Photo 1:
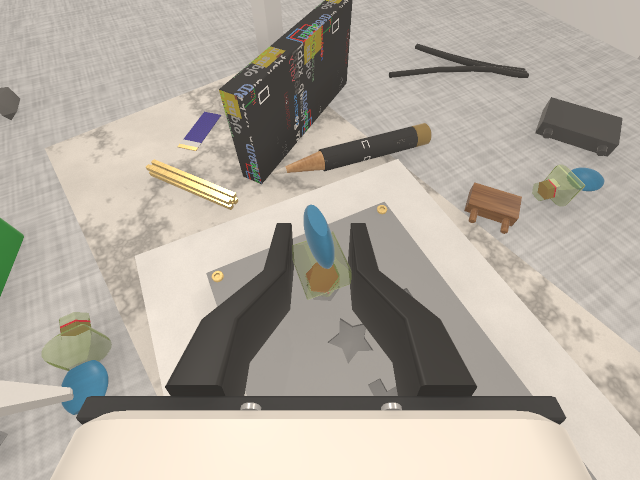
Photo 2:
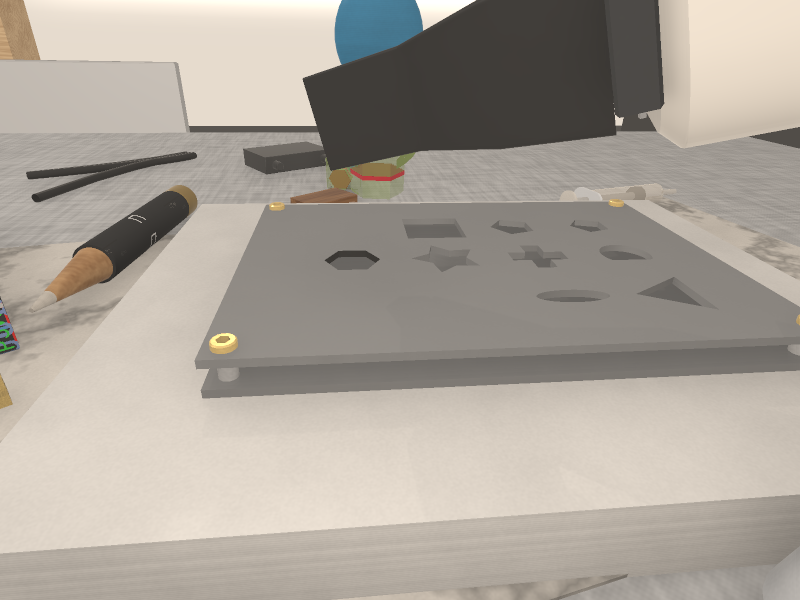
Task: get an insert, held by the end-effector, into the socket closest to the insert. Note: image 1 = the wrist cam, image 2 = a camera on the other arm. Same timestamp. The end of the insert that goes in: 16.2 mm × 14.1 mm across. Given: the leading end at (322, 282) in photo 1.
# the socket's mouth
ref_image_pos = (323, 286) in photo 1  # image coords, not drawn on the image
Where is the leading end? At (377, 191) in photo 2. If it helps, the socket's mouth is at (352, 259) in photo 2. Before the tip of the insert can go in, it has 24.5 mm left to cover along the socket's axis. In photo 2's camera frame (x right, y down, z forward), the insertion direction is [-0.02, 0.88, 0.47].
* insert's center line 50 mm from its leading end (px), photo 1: (317, 226)
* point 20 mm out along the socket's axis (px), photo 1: (323, 270)
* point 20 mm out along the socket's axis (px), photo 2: (350, 201)
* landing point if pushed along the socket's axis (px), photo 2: (377, 264)
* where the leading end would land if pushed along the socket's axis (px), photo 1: (322, 302)
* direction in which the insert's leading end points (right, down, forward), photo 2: [-0.04, 0.86, 0.51]

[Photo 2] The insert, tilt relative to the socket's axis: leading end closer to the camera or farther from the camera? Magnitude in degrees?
farther, 3 deg

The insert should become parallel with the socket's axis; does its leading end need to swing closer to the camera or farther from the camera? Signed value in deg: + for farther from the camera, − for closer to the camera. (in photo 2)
-3

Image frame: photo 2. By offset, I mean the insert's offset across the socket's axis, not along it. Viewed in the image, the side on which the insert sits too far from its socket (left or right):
Right

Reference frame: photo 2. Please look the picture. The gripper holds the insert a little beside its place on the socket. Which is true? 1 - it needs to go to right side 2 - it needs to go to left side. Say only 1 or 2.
2

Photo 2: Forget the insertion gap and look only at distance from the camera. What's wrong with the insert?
Too close to the camera.

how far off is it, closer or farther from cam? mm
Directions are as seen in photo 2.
closer, 4.2 mm
